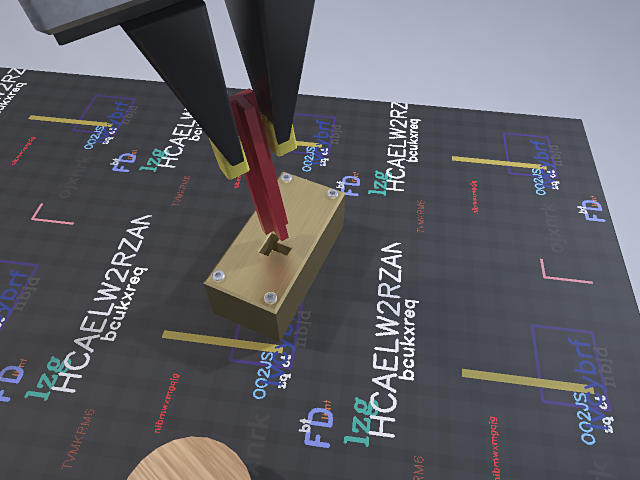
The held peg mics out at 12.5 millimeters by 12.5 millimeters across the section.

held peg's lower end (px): (279, 232)
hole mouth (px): (277, 246)
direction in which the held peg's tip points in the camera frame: [0.12, 0.64, 0.75]
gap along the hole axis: 10.3 mm
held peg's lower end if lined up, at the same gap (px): (275, 234)
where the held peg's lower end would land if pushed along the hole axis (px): (280, 244)

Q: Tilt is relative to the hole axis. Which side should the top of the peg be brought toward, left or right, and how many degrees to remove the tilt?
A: Right, 7°

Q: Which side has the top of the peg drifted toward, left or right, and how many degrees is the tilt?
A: Left, 7°

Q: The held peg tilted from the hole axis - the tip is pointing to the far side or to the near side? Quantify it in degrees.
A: 5° to the near side

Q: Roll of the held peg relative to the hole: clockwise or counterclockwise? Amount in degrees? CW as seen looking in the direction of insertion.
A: 34° clockwise

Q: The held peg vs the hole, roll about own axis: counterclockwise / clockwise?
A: clockwise
